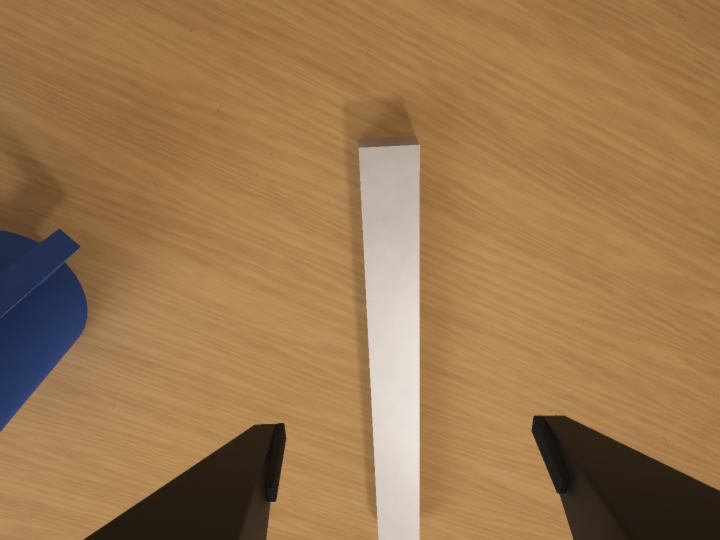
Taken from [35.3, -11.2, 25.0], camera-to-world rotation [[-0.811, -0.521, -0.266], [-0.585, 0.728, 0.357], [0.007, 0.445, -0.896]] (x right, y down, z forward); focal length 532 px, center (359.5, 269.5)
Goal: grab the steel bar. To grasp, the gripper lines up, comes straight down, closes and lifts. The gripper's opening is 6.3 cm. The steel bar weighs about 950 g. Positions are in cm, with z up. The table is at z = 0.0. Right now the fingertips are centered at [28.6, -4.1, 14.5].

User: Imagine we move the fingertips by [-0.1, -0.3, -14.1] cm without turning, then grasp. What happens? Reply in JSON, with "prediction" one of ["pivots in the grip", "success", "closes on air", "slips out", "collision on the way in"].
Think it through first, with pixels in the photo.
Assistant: Open fingertips: [324, 223] and [452, 218]
Their height above the table: 0.4 cm
Way in: clear.
The fingers overlap it by 1.3 cm from their tips.
Width at the pads: 2.6 cm
Once gripped, the pads press on it head-on.
Weight: about 950 g
Center of mass: [394, 374], 9.0 cm horizontally from the middle of where it's gripped
That's more twist than the pads can resist.
Answer: {"prediction": "pivots in the grip"}

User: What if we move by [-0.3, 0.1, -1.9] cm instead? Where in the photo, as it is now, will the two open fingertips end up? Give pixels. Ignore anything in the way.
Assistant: [301, 390] and [519, 383]

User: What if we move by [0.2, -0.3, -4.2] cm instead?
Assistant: [301, 329] and [495, 323]

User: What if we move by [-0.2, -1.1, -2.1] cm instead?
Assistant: [322, 357] and [544, 350]

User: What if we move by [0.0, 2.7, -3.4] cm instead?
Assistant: [253, 408] and [443, 403]

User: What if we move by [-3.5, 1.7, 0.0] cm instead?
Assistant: [356, 520] and [578, 514]

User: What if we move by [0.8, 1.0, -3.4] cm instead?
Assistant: [260, 362] and [459, 355]

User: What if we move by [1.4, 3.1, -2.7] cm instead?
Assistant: [205, 410] and [405, 404]
